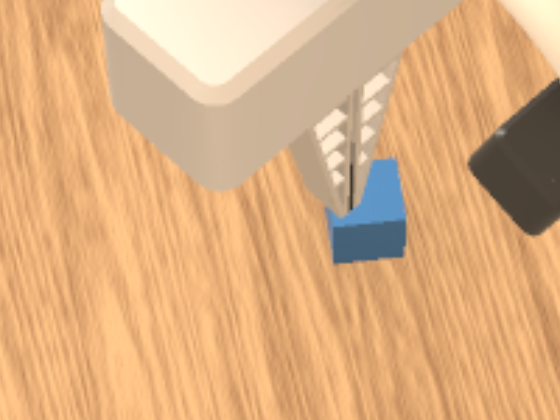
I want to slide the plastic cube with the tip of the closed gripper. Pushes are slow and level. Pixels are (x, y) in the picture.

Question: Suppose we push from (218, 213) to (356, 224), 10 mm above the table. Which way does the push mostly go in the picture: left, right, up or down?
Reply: right

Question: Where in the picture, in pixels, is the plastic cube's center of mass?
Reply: (364, 211)

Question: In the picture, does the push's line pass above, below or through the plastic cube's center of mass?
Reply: Below it

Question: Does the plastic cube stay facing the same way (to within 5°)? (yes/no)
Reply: no
